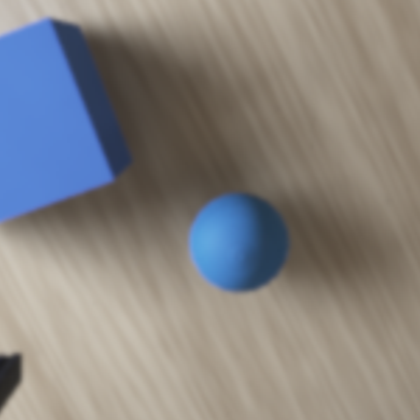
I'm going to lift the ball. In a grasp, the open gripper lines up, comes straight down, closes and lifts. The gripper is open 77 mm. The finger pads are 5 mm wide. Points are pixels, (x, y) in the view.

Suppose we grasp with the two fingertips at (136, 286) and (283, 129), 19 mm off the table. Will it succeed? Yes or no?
No
